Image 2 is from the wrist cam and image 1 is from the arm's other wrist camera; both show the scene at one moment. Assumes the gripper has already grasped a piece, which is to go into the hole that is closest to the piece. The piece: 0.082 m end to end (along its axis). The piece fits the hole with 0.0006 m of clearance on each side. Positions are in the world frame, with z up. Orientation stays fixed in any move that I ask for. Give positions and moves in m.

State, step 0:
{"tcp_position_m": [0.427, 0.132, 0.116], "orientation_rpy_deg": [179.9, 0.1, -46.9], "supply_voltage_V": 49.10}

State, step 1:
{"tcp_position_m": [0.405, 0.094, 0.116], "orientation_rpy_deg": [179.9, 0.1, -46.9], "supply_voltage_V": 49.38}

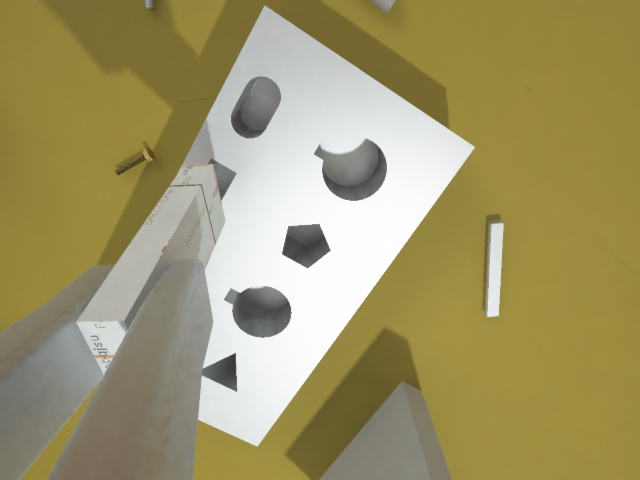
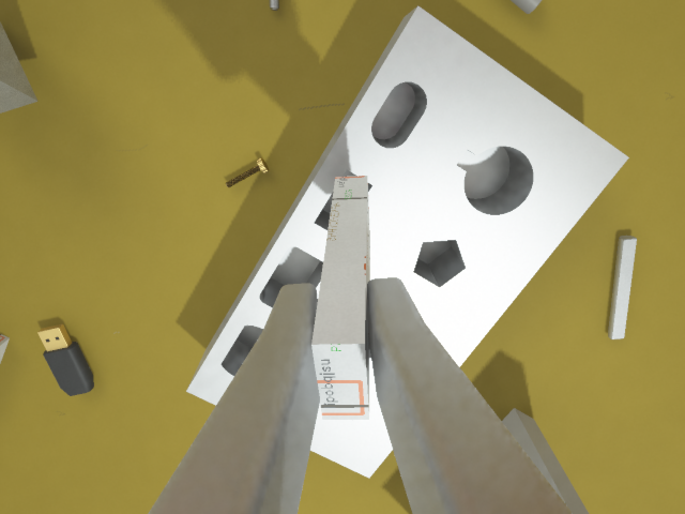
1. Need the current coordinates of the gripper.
[0.405, 0.094, 0.116]
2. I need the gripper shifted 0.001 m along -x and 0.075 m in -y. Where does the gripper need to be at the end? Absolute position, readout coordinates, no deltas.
[0.404, 0.019, 0.116]
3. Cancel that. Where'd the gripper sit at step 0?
[0.427, 0.132, 0.116]
